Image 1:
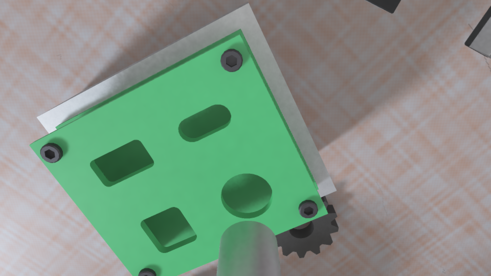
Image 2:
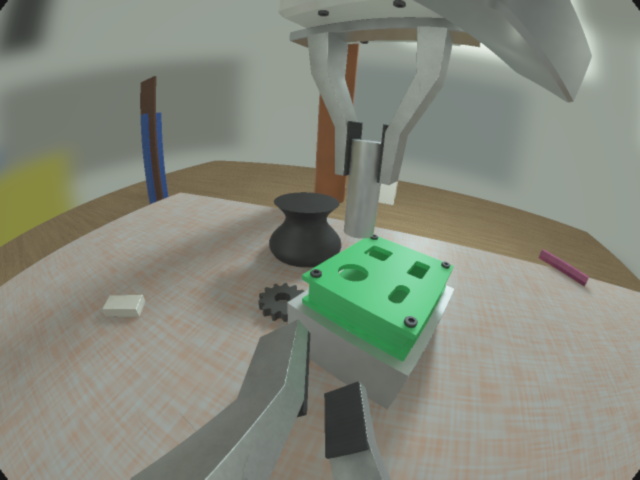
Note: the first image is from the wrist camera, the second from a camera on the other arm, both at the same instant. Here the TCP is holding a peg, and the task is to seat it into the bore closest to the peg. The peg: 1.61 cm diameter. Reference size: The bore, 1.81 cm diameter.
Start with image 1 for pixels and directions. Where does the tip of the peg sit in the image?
(248, 244)
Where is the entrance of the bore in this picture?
(246, 196)
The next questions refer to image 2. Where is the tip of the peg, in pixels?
(358, 231)
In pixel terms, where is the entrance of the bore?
(353, 272)
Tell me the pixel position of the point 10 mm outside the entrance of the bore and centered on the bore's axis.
(355, 257)
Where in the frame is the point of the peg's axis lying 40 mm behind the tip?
(367, 156)
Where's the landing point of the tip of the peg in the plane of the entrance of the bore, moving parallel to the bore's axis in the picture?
(352, 272)
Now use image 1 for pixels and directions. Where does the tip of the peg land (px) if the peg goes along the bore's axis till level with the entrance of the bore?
(247, 196)
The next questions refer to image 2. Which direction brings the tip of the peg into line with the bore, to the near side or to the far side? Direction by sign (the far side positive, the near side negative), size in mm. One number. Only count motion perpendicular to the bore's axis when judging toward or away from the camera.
0.2
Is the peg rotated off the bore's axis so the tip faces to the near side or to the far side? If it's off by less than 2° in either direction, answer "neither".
neither
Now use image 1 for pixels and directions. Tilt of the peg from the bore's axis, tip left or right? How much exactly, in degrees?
0°
